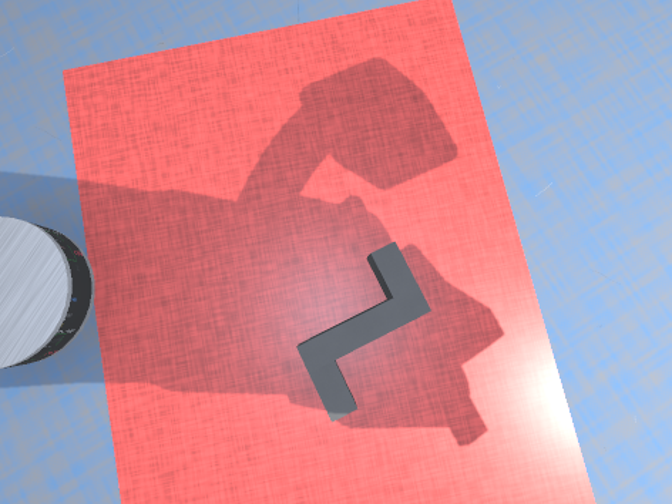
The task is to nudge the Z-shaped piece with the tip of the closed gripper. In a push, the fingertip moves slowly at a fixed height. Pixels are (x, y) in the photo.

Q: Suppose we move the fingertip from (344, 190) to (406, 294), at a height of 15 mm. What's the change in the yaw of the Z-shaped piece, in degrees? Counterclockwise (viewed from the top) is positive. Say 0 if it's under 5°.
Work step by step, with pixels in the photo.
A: In the photo, it goes mostly down.
The center of mass is at (362, 328).
The push's line passes right of the center of mass.
Pushing down, right of the center of mass, turns it clockwise.
Answer: -37
